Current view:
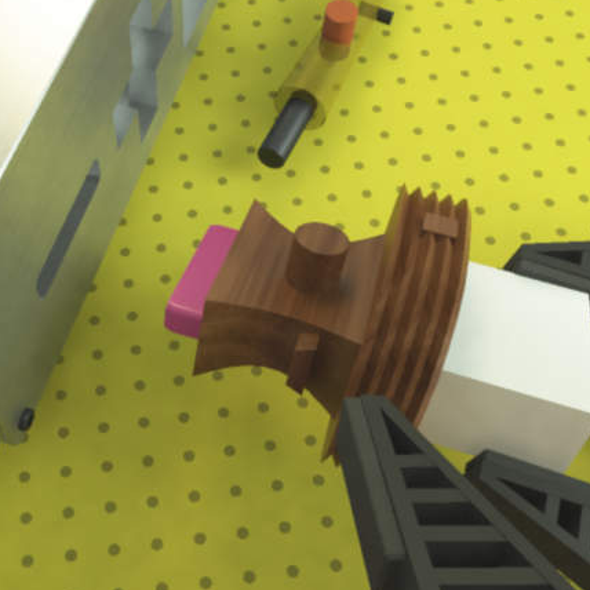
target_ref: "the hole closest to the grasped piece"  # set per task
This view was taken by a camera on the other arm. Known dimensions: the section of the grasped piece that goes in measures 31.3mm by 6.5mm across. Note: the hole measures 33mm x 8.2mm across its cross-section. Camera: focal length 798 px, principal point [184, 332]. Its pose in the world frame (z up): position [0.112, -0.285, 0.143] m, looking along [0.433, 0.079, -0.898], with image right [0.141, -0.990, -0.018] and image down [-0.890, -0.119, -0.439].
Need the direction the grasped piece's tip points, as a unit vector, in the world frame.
[0.19, 0.98, 0.00]
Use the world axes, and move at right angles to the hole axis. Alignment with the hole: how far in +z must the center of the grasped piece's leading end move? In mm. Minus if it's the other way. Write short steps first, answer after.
Move down in the image ≈ -2.2 mm, along [-0.86, 0.16, -0.49]
Move away from the camera ≈ 1.2 mm, along [0.48, -0.09, -0.87]
z: -2.2 × -0.49 + 1.2 × -0.87 = 0.0 mm
Answer: 0.0
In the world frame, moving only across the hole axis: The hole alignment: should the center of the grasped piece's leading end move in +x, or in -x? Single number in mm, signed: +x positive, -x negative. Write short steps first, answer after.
Move down in the image ≈ -2.2 mm, along [-0.86, 0.16, -0.49]
Move away from the camera ≈ 1.2 mm, along [0.48, -0.09, -0.87]
x: -2.2 × -0.86 + 1.2 × 0.48 = 2.5 mm
Answer: 2.5
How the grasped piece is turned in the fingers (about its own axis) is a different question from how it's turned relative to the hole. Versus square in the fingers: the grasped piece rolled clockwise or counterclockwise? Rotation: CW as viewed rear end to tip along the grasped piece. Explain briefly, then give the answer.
Across its tip, its midline runs from [186, 285] to [190, 260]
Square in the fingers, that would run from [188, 280] to [188, 265]
So it's rolled about 23° clockwise
Answer: Clockwise
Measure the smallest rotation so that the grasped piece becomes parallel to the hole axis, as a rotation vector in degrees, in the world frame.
[0, 0, 0]
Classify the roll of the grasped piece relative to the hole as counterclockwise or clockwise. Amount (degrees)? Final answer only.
Clockwise, 23°
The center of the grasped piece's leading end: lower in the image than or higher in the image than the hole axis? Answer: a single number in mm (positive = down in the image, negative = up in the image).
2.2
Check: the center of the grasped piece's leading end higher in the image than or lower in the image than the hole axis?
Lower
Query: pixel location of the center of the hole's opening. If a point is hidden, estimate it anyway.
[70, 227]
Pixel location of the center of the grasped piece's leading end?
[188, 273]
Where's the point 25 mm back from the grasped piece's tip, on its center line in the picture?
[310, 307]
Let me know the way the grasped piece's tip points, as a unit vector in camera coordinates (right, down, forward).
[-0.95, -0.28, 0.16]
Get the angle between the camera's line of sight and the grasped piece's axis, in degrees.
80°
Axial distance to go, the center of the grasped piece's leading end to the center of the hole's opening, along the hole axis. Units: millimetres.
26.6 mm
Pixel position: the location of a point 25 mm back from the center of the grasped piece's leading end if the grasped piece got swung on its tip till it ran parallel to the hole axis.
[310, 307]
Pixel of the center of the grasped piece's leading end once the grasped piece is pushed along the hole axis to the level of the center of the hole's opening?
[65, 237]
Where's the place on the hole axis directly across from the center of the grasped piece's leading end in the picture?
[192, 262]
